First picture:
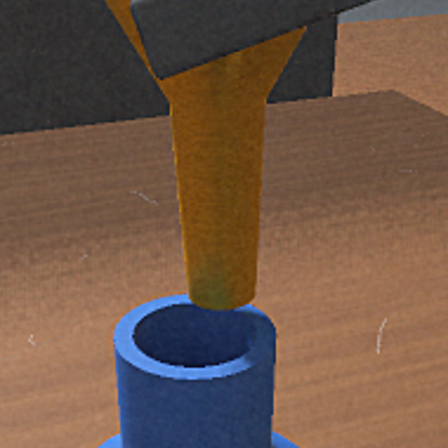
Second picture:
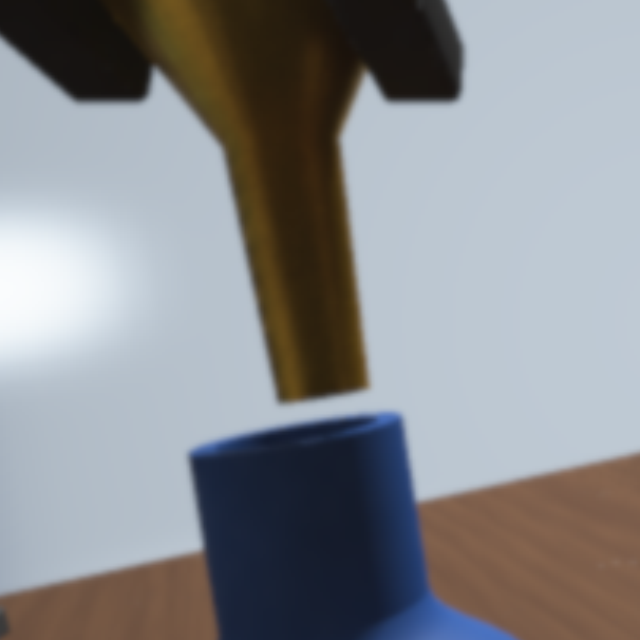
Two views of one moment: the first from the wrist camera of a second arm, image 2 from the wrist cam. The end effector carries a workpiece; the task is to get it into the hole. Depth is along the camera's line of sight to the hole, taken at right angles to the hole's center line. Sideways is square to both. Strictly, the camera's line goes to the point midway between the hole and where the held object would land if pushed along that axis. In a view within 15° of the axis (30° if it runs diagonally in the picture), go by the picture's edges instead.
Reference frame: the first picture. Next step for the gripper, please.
Move the workpiece 4.1 mm left and 4.8 mm towards the camera. Then slide it straight in.

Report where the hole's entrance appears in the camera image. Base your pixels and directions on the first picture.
(194, 332)

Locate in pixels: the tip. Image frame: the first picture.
(221, 293)

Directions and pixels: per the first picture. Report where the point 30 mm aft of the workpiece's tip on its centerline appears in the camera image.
(217, 99)

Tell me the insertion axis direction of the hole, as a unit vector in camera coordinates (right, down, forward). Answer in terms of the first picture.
[0.02, 0.85, 0.52]

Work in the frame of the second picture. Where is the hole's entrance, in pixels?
(298, 432)

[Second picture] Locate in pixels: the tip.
(324, 396)

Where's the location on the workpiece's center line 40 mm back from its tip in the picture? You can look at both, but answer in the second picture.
(268, 59)

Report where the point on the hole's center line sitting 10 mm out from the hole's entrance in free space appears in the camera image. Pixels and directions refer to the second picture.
(285, 351)

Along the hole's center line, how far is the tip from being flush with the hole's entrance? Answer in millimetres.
4.3 mm

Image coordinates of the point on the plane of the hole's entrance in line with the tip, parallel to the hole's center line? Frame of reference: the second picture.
(330, 431)

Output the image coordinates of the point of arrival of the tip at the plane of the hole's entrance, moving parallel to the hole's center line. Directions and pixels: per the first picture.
(221, 316)
